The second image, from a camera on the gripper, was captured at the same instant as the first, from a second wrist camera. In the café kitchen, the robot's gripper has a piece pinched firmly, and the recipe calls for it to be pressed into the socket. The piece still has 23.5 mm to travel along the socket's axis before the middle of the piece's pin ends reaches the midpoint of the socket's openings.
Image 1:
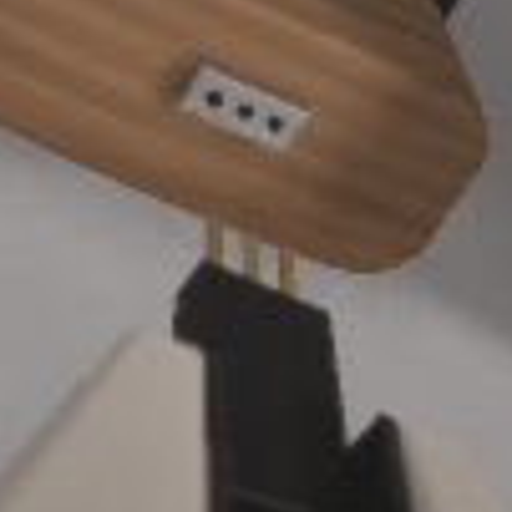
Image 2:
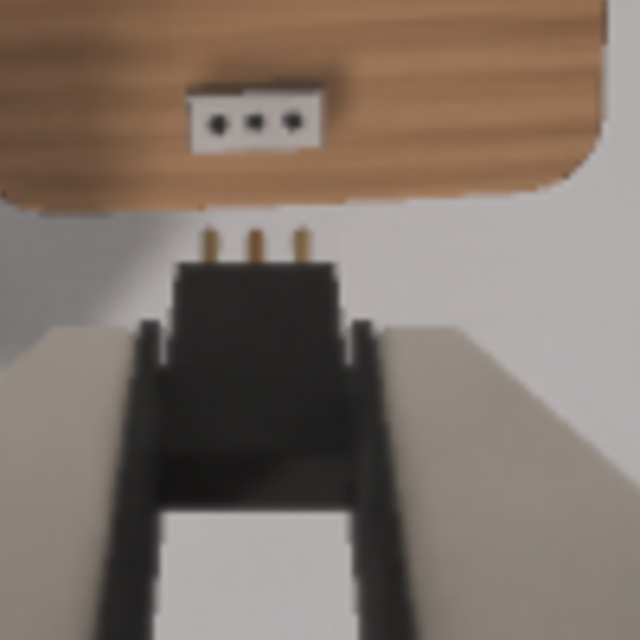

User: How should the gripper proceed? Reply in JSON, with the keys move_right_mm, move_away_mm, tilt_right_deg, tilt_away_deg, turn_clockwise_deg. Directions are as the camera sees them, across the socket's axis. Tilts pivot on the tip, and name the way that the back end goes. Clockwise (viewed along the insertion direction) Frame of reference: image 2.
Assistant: {"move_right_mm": 0.0, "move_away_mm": -0.1, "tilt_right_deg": 0, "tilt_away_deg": 0, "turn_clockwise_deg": -3}
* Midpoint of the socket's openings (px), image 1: (244, 113)
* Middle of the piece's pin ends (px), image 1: (249, 240)
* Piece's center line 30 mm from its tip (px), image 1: (261, 486)
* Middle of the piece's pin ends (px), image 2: (255, 235)
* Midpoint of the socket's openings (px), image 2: (255, 124)
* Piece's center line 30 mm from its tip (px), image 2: (255, 450)
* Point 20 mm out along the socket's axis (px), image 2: (255, 215)
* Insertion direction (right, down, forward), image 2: [0.00, -0.25, 0.97]
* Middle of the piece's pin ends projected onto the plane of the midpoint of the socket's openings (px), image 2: (255, 124)
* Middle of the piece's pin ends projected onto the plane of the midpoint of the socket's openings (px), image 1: (244, 112)
